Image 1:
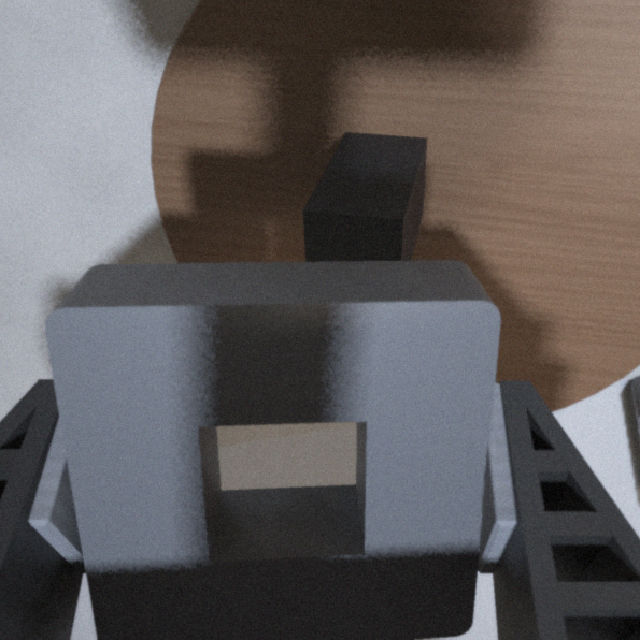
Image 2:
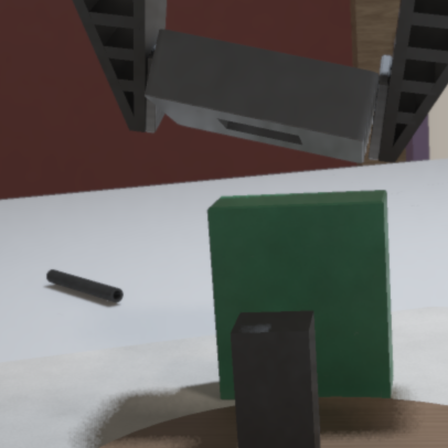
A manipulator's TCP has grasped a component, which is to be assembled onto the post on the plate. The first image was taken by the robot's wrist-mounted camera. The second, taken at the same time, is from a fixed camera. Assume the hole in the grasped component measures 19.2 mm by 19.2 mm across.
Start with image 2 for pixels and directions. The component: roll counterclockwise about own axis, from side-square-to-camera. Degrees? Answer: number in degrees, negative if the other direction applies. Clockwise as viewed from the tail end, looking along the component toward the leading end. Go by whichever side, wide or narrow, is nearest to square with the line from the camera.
-6.4
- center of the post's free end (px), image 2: [273, 321]
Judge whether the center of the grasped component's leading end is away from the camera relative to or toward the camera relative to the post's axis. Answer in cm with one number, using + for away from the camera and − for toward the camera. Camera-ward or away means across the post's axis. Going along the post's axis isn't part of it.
0.0
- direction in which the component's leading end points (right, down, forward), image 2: [-0.22, 0.97, 0.03]
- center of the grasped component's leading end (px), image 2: [261, 132]
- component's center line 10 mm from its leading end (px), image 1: [286, 470]
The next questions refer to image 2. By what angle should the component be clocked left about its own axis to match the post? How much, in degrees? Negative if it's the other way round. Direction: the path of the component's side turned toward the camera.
0.0
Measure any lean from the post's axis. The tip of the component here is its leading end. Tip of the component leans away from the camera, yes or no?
No
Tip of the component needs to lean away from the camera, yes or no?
Yes
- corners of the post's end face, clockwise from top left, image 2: [239, 312], [313, 310], [308, 331], [230, 333]
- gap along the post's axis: 4.6 cm
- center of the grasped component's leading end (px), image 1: [287, 429]
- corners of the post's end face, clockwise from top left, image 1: [302, 210], [403, 219], [400, 304], [307, 294]
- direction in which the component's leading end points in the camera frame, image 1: [-0.10, -0.38, 0.92]
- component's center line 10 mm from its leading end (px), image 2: [270, 90]
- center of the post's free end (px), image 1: [352, 258]
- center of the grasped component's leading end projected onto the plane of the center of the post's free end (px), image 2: [272, 321]
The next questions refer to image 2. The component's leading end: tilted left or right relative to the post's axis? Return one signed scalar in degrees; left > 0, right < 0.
16.3
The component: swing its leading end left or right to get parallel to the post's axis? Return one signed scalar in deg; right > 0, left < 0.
16.3
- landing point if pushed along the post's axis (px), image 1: [352, 259]
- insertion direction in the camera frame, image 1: [0.17, -0.57, 0.80]
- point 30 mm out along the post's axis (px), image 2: [265, 200]
